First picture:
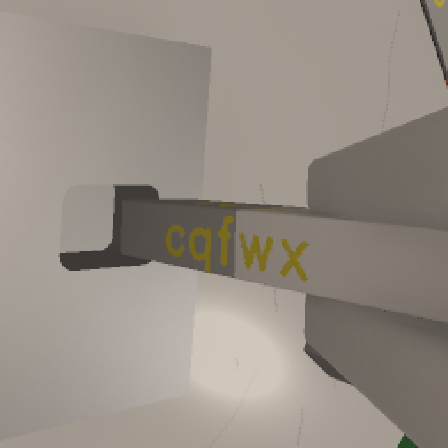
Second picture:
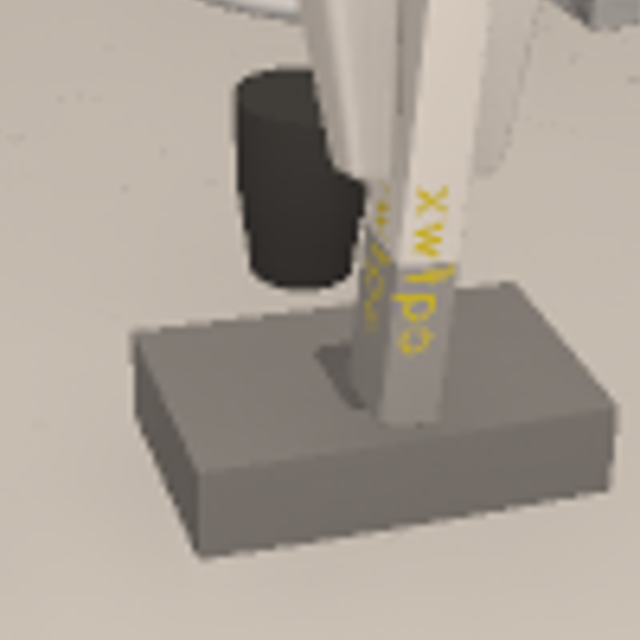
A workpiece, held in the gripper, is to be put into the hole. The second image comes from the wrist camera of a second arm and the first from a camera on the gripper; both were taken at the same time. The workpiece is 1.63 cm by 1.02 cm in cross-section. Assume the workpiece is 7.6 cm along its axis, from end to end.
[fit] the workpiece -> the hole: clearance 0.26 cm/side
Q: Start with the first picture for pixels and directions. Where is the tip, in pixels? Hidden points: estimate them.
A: [155, 225]
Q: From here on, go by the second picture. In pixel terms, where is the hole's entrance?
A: [373, 372]
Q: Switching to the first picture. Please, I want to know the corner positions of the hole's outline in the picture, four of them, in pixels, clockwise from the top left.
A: [63, 184], [160, 185], [155, 263], [58, 272]
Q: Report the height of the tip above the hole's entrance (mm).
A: 0.5
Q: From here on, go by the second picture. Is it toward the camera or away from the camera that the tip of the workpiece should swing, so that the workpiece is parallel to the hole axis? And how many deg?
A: 1 degree away
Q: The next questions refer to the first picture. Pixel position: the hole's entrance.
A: [112, 226]
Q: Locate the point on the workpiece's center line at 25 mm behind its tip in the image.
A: [252, 238]
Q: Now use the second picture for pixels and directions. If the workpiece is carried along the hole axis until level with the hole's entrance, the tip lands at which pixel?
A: [392, 402]
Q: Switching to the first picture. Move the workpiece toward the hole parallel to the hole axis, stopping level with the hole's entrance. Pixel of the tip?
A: [154, 225]
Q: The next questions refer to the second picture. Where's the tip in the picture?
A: [392, 400]
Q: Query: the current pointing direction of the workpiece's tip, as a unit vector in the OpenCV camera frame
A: [-0.09, 0.95, 0.30]
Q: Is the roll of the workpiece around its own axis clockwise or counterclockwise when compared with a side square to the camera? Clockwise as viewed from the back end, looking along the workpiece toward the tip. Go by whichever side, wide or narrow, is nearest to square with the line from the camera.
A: counterclockwise
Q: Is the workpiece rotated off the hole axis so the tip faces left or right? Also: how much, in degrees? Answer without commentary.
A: 3 degrees left
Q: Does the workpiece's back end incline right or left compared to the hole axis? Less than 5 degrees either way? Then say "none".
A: none
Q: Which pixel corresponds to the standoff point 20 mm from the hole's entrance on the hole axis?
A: [377, 268]
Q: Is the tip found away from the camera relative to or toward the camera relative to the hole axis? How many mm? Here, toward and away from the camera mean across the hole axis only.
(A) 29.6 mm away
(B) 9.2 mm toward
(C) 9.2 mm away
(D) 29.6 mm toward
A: B
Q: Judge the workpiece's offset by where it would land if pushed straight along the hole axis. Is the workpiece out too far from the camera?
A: No
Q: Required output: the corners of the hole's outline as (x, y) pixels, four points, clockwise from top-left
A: [310, 347], [395, 336], [438, 398], [349, 411]
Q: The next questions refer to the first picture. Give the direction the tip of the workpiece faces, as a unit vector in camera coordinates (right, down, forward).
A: [-0.57, -0.02, 0.82]
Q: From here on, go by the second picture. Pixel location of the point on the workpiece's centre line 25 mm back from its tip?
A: [408, 264]
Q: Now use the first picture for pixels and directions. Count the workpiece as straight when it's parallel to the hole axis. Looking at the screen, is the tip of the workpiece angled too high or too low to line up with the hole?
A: Too low
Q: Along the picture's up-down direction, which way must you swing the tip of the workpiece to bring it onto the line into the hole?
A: Upward
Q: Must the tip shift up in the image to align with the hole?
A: no
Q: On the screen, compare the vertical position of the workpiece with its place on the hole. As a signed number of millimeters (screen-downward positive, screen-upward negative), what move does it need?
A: +2.2 mm
